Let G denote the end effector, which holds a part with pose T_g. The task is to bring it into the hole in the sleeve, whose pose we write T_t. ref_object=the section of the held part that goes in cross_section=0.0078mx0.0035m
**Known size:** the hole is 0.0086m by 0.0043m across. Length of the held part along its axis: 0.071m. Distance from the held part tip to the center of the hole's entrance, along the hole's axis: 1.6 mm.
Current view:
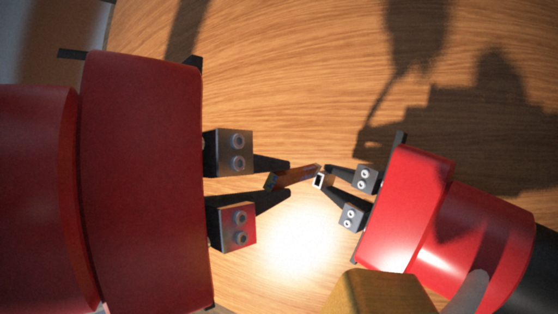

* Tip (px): (318, 169)
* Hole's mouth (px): (318, 180)
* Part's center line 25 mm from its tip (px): (305, 172)
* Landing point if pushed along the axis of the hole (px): (319, 169)
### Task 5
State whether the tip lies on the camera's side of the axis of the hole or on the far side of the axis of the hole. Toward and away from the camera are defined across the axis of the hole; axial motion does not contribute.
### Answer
Camera's side
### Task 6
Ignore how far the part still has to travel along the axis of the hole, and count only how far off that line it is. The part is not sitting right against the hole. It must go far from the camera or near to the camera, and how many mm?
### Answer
Far from the camera, by 2.7 mm.
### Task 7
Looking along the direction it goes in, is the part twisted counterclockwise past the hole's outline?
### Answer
No.
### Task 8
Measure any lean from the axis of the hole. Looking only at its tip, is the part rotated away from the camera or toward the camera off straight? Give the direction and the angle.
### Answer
Away from the camera, 10°
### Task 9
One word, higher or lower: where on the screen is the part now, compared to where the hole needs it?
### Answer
higher
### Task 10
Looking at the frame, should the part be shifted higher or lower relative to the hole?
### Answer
Lower
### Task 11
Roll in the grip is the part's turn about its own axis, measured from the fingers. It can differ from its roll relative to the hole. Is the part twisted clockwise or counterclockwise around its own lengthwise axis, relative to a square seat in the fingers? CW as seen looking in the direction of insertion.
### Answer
Clockwise
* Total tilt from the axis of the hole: 11 degrees
